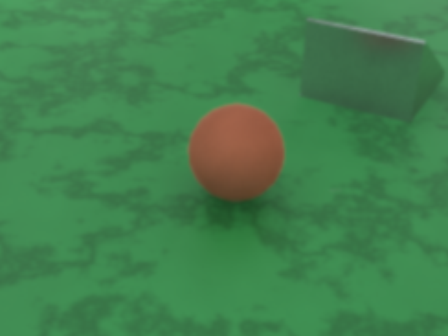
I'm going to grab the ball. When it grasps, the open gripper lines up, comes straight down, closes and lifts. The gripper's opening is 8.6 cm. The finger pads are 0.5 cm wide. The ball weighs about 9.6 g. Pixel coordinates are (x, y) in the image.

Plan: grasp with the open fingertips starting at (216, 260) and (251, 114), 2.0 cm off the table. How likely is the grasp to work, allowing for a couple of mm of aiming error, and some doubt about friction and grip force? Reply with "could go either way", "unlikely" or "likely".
could go either way
